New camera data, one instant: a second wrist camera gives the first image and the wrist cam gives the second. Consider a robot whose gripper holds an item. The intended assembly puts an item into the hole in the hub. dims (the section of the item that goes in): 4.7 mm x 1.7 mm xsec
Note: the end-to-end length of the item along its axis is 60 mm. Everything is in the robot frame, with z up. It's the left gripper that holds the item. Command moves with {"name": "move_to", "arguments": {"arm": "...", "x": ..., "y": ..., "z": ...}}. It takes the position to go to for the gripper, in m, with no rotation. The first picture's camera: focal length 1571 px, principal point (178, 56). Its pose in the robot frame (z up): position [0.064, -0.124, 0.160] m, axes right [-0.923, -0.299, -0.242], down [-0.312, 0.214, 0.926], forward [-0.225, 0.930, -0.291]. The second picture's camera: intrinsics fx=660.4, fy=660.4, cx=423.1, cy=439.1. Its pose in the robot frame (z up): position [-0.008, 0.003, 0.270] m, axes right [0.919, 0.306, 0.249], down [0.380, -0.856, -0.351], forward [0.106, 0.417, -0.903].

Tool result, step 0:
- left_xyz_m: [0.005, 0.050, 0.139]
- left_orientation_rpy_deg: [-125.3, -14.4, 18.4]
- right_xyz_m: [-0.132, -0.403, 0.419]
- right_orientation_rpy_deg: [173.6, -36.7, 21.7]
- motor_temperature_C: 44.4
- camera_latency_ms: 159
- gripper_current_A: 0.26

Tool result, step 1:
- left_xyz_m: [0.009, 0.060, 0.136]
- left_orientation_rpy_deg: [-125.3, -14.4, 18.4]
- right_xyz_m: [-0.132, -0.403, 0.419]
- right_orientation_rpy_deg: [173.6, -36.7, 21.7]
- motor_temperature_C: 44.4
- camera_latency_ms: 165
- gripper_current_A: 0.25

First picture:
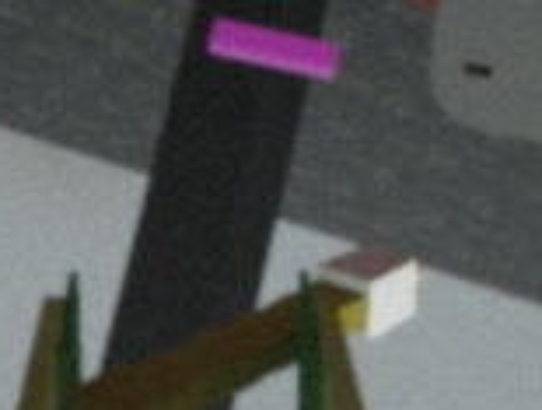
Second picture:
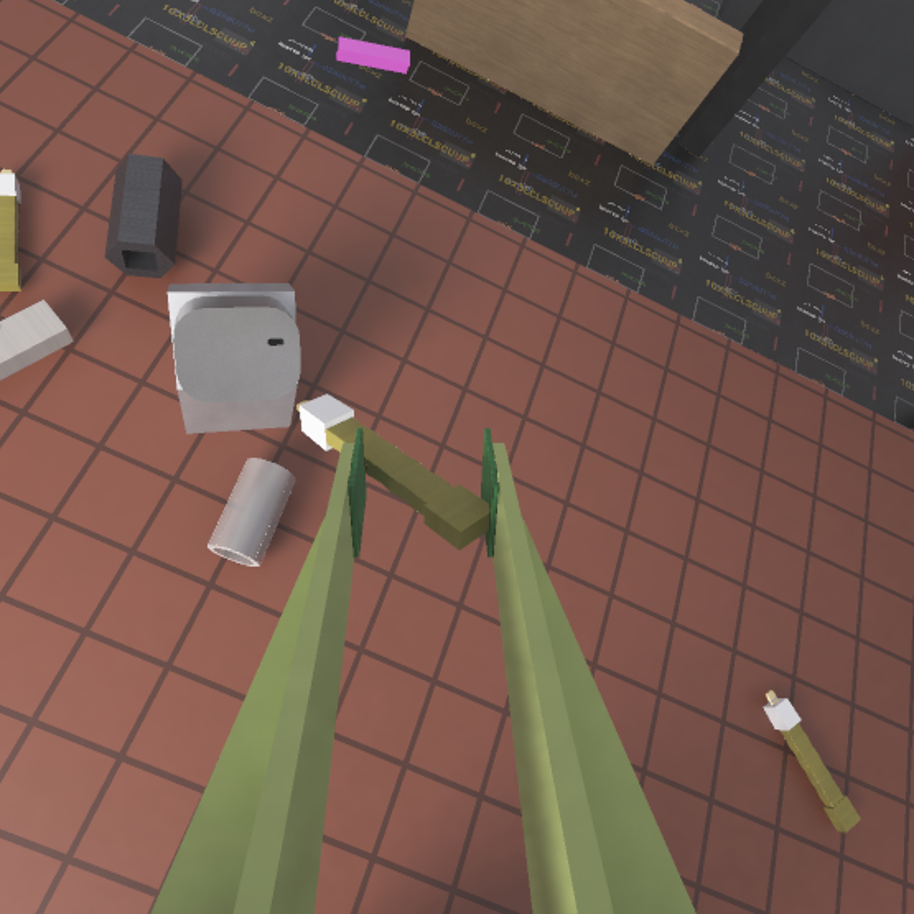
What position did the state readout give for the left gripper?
[0.009, 0.060, 0.136]
